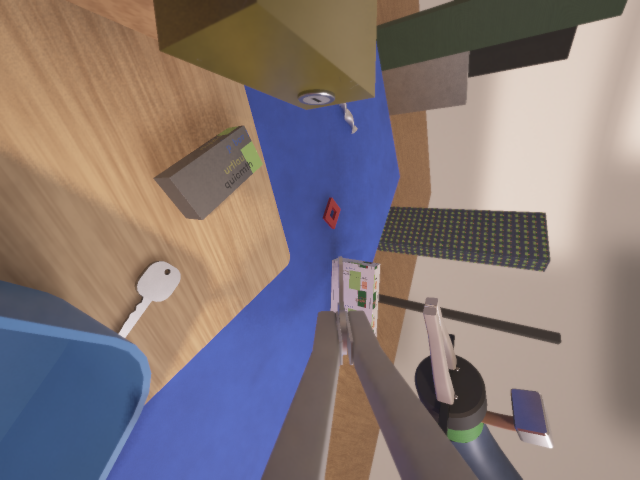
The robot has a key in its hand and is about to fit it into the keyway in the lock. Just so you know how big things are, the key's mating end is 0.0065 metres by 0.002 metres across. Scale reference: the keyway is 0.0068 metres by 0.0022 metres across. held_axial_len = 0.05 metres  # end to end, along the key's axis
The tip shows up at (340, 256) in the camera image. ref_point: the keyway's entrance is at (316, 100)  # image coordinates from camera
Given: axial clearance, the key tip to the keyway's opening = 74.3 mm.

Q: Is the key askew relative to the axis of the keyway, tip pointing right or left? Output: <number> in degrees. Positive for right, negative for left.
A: -1
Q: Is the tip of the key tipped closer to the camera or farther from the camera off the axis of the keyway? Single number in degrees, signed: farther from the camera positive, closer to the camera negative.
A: 1
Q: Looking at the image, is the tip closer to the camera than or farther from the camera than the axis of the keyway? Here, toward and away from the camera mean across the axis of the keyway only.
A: closer
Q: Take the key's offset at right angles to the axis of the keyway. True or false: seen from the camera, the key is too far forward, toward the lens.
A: True
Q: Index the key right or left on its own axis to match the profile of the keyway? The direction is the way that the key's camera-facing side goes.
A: left
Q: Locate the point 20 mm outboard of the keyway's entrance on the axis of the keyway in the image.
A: (317, 144)
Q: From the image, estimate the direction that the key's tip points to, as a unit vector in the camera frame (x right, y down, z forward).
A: [-0.04, -0.98, -0.17]
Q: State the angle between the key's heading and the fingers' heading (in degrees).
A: 89°
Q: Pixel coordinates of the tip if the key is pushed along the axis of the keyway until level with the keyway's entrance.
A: (339, 95)
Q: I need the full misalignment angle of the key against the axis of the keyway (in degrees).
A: 2°
